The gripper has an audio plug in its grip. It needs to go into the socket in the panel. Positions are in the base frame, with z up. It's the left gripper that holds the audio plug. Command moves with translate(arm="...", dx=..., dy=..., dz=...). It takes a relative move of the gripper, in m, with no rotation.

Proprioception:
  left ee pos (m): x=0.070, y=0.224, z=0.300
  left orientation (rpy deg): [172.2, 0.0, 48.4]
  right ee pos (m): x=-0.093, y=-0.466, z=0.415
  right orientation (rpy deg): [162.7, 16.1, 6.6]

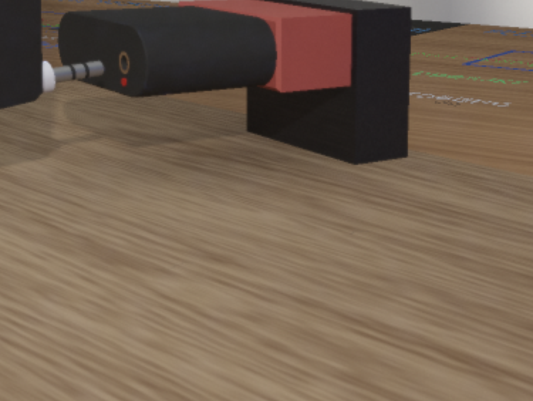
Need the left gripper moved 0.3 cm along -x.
translate(arm="left", dx=-0.003, dy=0.000, dz=0.000)
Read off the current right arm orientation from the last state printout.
[162.7, 16.1, 6.6]
